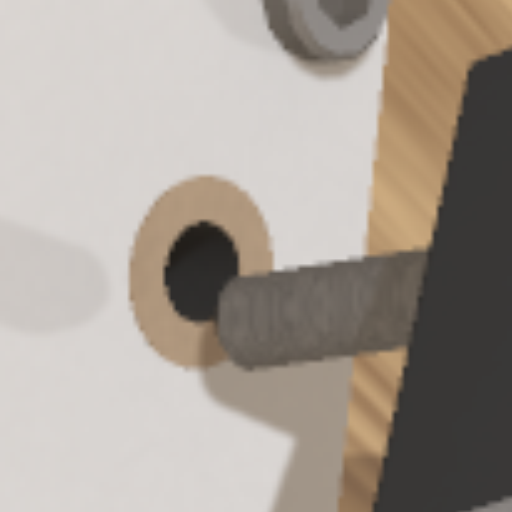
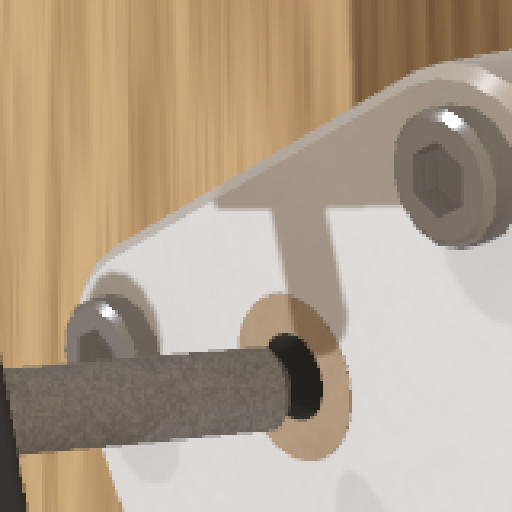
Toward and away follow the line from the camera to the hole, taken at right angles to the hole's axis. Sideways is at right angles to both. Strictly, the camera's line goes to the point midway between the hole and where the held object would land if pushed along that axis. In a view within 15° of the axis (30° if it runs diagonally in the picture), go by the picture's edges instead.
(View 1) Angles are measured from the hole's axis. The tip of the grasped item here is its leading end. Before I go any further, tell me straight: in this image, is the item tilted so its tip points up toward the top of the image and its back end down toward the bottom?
No

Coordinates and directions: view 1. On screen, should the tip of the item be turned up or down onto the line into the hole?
up

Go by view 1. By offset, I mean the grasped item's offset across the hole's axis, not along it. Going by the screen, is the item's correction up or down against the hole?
The correction is up on the screen.

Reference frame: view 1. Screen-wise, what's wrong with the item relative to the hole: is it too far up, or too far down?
It's too far down on the screen.

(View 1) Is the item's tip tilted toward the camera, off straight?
Yes.
